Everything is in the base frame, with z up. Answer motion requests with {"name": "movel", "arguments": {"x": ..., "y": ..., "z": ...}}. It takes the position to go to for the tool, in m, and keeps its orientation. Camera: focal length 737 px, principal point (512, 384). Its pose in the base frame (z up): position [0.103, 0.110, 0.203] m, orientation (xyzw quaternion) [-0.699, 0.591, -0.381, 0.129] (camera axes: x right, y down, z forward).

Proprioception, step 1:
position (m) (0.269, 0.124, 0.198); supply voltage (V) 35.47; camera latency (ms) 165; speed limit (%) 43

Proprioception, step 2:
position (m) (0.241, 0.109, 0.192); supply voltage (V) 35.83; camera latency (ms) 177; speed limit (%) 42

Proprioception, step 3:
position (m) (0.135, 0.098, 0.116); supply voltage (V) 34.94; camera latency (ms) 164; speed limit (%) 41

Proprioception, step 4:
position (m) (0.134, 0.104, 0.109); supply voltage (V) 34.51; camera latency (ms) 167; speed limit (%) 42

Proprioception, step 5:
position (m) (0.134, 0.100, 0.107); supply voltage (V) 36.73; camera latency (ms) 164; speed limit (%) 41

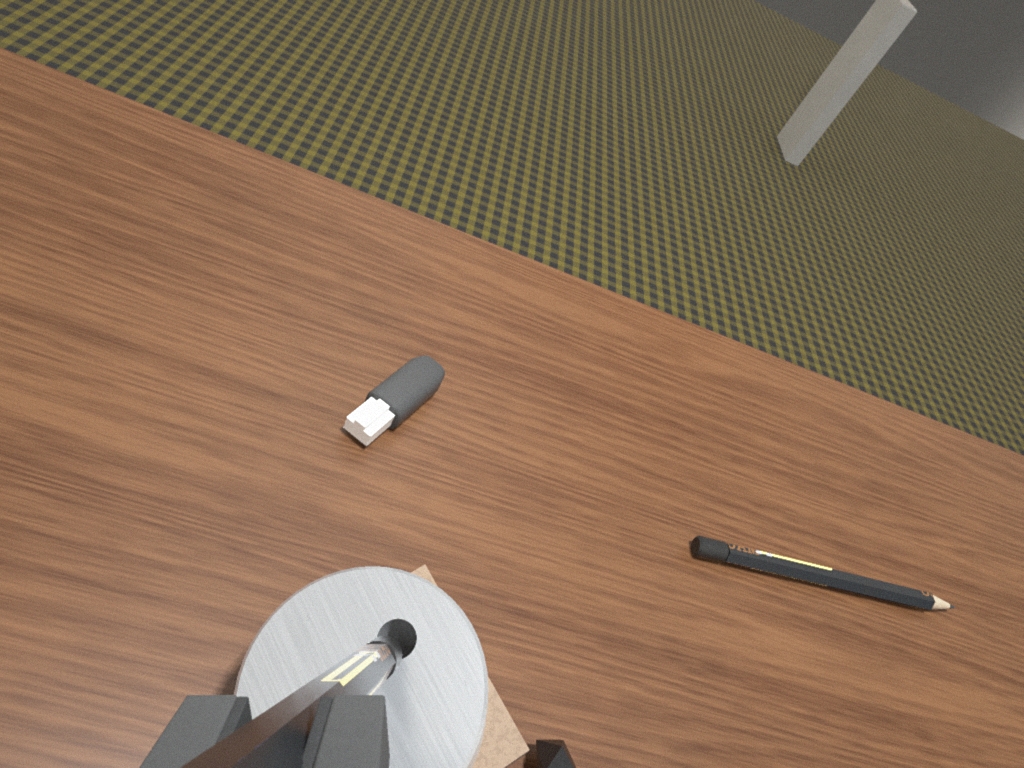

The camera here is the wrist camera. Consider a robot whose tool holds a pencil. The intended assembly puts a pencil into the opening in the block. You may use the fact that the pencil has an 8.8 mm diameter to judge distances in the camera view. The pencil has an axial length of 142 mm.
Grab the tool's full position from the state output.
(0.134, 0.100, 0.107)

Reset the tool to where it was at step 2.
{"name": "movel", "arguments": {"x": 0.241, "y": 0.109, "z": 0.192}}
